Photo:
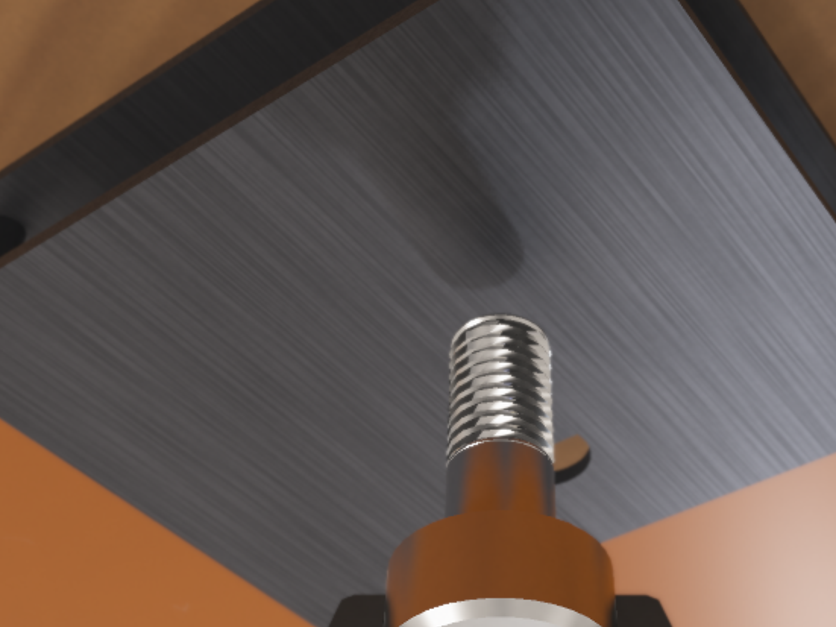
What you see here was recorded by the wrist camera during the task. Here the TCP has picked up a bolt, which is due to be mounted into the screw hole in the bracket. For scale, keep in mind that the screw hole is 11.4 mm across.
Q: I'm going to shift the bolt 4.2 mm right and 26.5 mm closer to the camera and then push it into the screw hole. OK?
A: Not yet. That move goes the wrong way. Move the bolt 4.2 mm right and 26.5 mm farther from the camera. Then guide it straight in.

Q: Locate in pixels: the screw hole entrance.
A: (541, 456)

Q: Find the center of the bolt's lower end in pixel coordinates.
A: (500, 344)

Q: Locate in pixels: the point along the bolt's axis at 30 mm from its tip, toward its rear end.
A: (500, 616)

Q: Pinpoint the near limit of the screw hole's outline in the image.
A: (541, 425)

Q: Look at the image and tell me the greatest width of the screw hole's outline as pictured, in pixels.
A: 99 px

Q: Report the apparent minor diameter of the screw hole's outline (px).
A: 60 px

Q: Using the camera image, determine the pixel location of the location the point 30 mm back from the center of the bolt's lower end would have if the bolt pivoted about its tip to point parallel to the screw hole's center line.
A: (500, 616)

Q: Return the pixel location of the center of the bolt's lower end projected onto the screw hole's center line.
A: (542, 504)

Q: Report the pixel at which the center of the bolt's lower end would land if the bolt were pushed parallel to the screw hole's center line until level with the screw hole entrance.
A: (500, 296)
